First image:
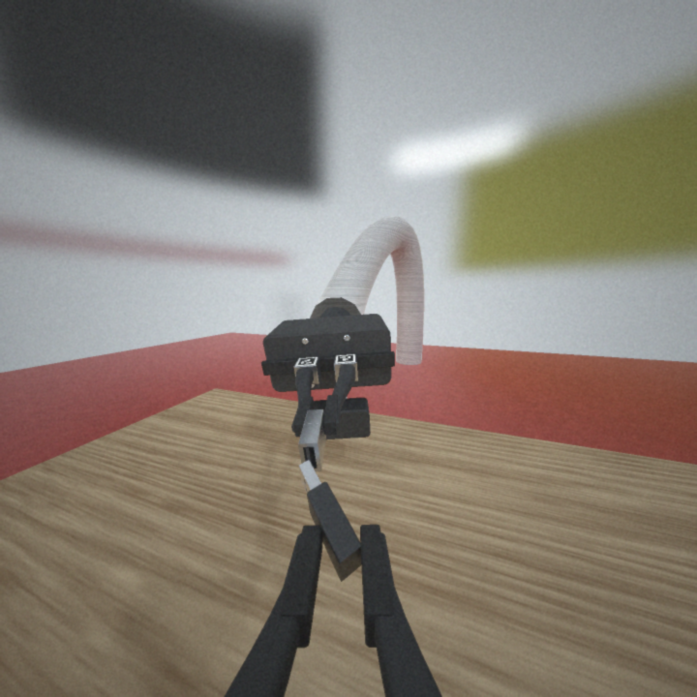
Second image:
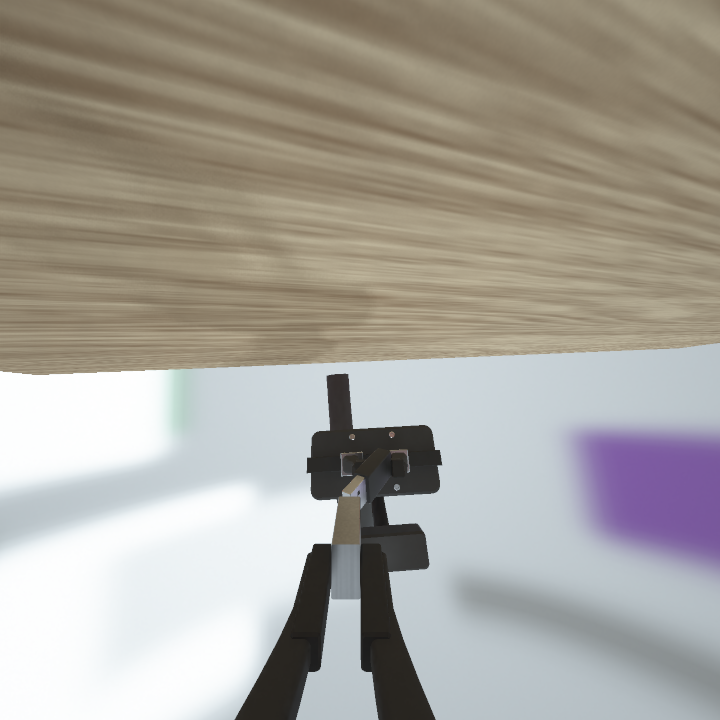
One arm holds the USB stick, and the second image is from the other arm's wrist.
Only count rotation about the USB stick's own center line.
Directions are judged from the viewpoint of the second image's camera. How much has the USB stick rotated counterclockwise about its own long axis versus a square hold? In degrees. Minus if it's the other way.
0
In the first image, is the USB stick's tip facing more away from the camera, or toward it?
away
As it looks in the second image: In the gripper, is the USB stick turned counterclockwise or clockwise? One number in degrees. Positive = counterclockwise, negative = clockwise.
0
